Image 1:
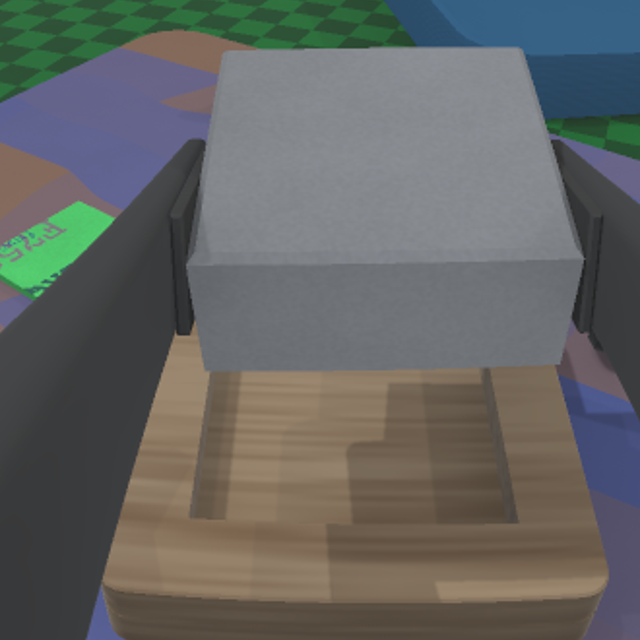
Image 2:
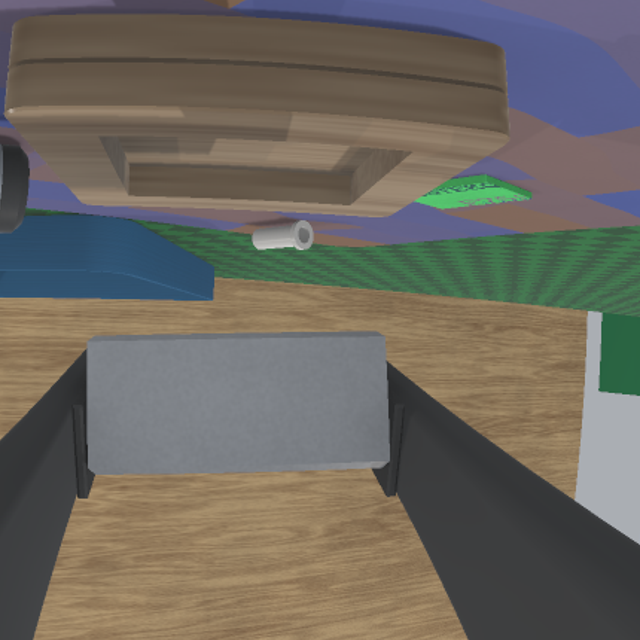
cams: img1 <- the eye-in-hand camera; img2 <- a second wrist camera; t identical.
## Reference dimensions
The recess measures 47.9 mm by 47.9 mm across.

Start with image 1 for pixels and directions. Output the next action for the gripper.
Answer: Swing the held block's tail end 2° right and 9° away from the camera, pivoting on its leading end. Move the held block 2 mm left. Then push it straight in.
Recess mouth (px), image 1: [352, 409]
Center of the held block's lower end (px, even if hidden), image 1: [377, 252]
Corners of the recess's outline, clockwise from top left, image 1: [219, 313], [479, 320], [518, 523], [188, 518]
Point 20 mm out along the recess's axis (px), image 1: [358, 314]
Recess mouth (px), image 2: [247, 175]
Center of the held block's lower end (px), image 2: [230, 351]
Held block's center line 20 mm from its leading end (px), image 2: [233, 465]
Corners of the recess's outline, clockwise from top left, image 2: [97, 135], [413, 151], [349, 205], [128, 195]
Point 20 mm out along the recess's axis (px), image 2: [244, 284]
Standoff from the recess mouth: 32 mm
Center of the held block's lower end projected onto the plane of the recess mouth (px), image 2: [236, 173]
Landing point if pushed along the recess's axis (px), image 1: [365, 414]
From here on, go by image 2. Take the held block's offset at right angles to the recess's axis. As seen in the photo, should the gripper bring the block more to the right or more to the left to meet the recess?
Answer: It should bring it more to the right.
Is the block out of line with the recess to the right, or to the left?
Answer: left
